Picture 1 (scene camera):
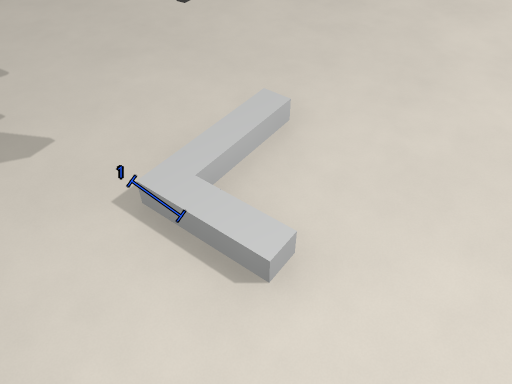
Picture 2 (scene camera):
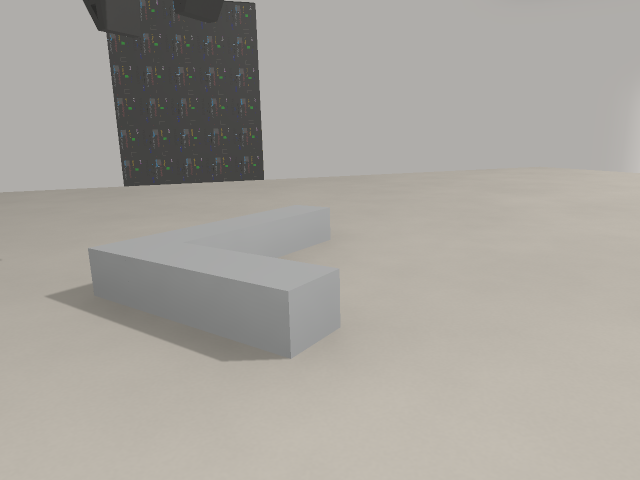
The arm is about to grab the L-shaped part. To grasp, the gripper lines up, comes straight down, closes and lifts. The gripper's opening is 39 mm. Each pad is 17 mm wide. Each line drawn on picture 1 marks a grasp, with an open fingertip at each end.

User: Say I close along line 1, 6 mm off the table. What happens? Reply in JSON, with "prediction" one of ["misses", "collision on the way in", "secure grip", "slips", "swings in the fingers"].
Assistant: {"prediction": "collision on the way in"}
